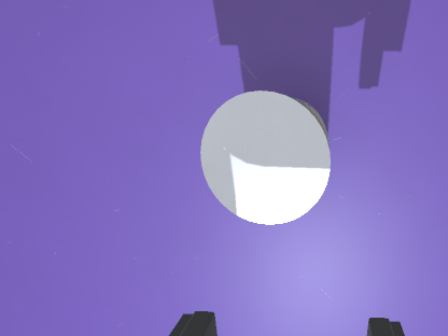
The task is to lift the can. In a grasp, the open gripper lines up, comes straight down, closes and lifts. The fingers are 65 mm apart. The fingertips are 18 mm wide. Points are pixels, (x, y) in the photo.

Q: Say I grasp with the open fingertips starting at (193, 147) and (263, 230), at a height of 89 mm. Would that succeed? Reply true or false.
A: false
